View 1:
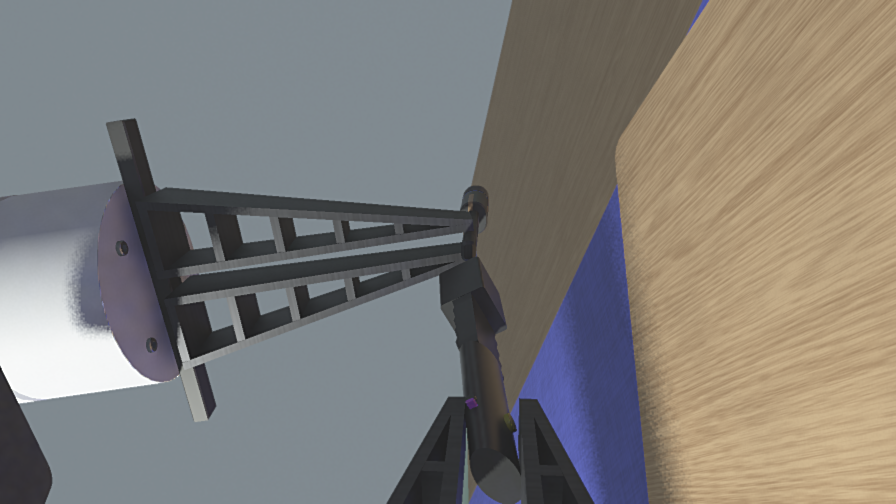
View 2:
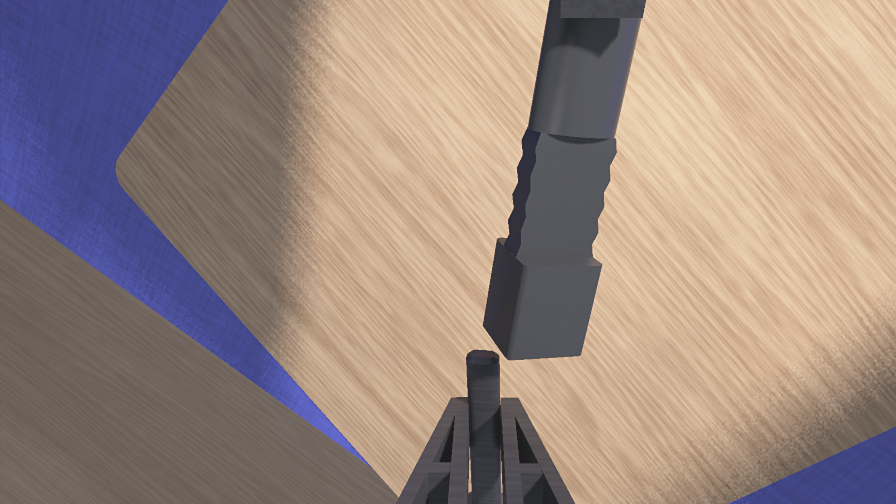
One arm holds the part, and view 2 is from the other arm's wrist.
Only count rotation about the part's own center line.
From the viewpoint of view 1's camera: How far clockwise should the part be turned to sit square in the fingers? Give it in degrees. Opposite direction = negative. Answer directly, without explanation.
26
